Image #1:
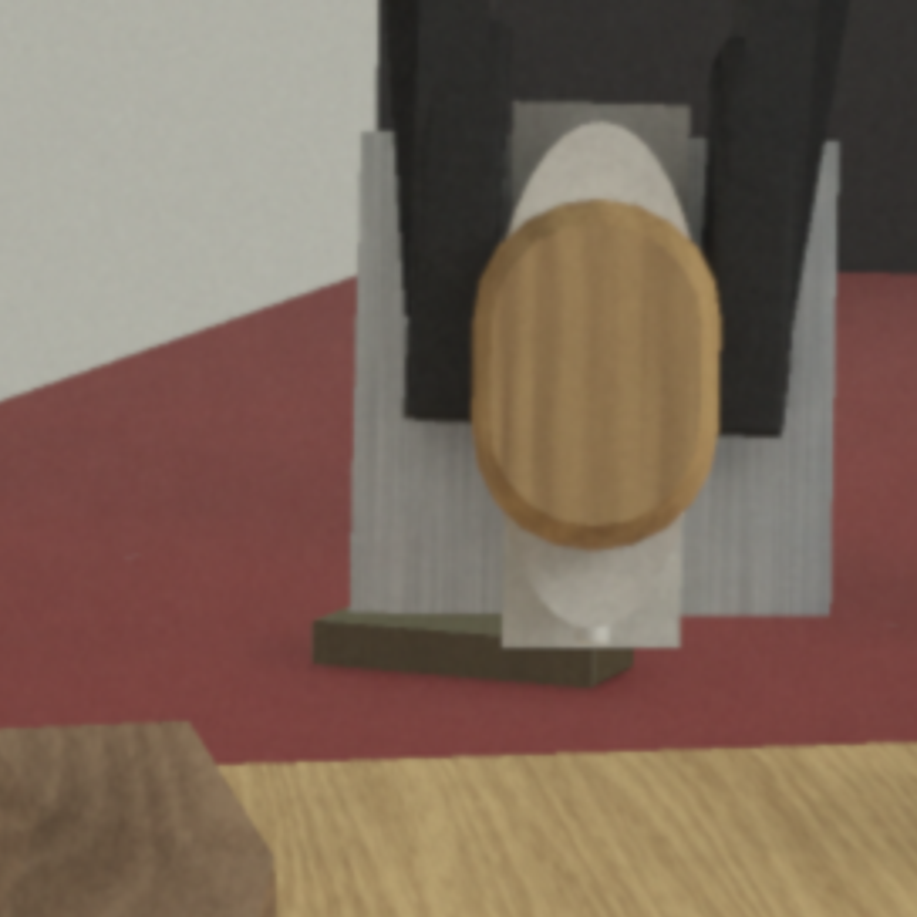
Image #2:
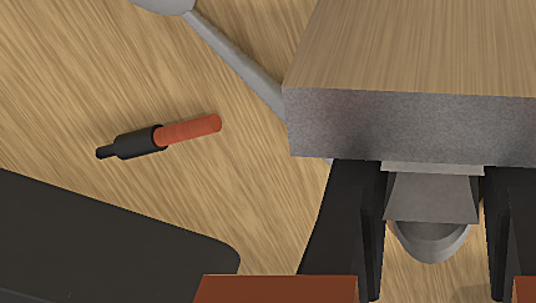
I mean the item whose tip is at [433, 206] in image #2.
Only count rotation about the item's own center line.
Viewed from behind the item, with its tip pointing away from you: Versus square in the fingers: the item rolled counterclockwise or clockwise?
clockwise
